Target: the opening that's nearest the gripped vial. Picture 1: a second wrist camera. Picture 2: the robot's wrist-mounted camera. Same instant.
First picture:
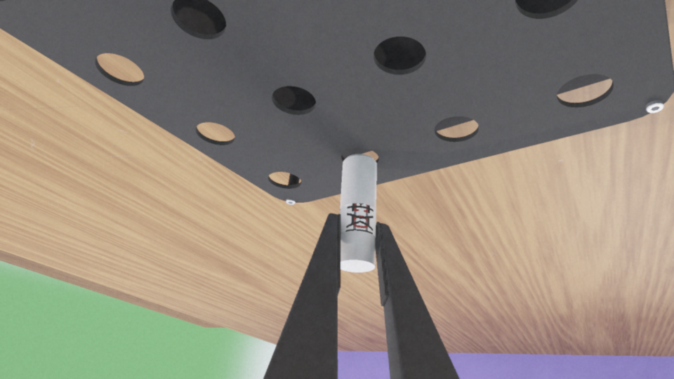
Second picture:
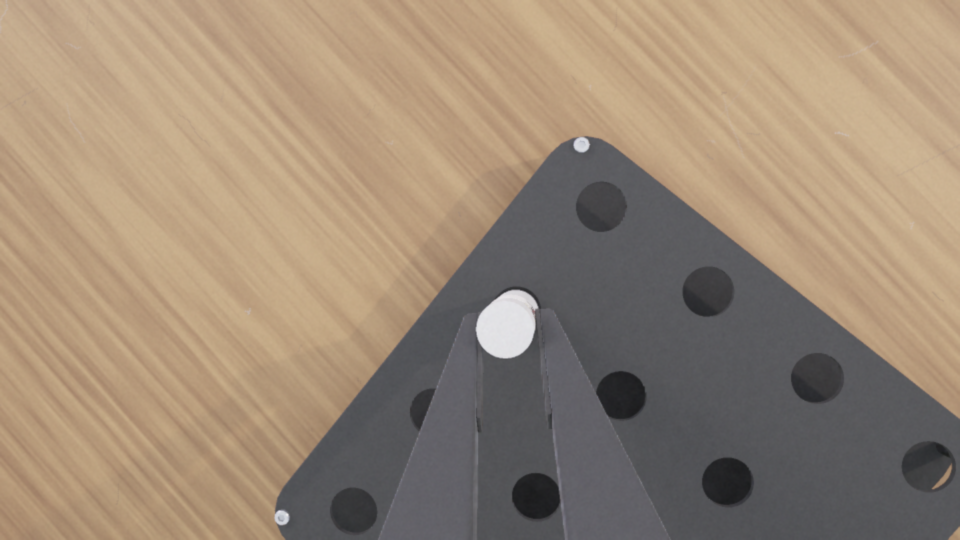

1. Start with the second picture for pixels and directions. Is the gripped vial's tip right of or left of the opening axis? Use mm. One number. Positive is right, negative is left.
0.0
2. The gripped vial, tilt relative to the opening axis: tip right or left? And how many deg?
2° right
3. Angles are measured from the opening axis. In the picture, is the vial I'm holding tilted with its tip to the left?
No
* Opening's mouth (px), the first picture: (359,158)
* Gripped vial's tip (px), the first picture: (359,162)
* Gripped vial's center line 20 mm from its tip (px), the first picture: (357,210)
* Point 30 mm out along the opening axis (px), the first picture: (353,231)
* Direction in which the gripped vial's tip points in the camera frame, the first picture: [0.06, -0.88, 0.47]
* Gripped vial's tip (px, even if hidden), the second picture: (516,312)
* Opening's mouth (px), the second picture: (516,311)
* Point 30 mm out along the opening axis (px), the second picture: (513,322)
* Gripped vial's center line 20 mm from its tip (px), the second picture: (511,319)
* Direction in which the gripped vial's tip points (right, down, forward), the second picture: [0.12, -0.03, 0.99]
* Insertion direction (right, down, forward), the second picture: [0.08, -0.02, 1.00]
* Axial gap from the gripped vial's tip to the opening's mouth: 1.8 mm
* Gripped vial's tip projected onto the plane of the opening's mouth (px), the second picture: (516,311)
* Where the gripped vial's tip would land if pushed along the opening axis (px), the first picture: (360,158)
